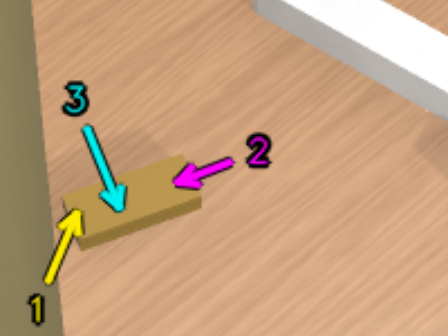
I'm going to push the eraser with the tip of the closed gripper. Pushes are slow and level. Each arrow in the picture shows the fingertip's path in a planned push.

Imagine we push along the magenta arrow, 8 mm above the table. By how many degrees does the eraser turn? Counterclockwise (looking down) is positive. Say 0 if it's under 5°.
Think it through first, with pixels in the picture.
The push goes from (229, 162) to (178, 182).
In the picture, it goes mostly left.
The center of mass is at (131, 202).
The push's line passes through the center of mass.
Pushing left, through the center of mass, slides it with almost no turn.
Answer: 0
